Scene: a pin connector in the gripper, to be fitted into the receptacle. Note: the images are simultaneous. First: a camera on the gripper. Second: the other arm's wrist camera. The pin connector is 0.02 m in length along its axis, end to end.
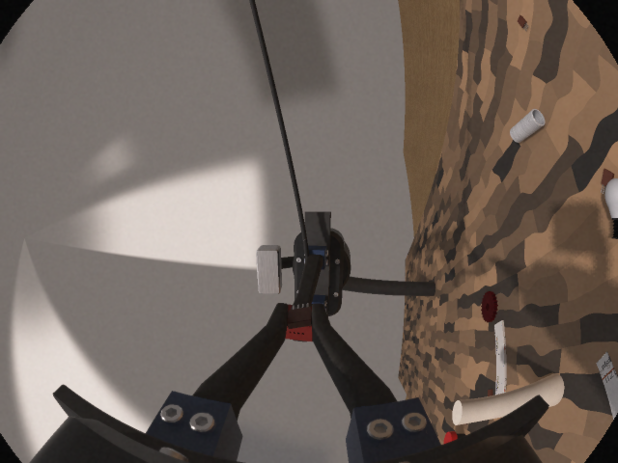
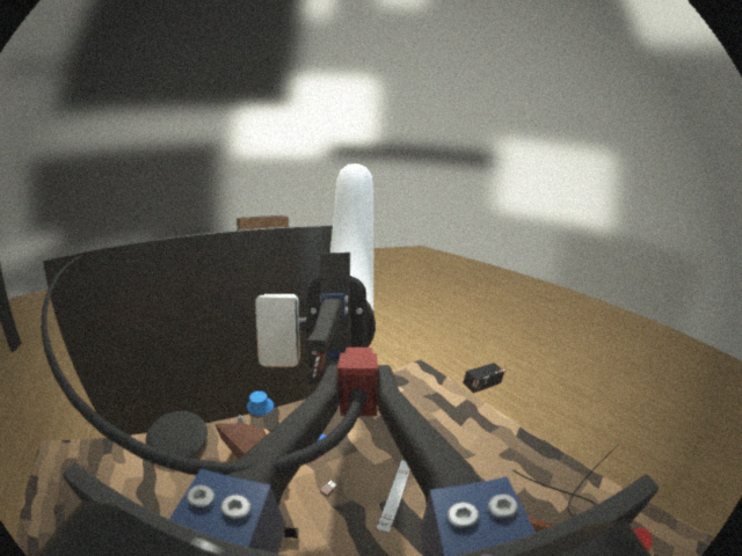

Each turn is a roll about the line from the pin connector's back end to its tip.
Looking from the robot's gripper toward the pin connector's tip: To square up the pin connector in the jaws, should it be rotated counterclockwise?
no

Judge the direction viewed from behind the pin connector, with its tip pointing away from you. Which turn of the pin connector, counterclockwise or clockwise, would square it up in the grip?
clockwise

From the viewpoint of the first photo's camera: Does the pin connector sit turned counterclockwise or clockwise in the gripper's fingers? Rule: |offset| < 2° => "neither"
counterclockwise

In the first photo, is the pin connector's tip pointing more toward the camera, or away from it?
away

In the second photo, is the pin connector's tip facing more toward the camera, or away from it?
toward
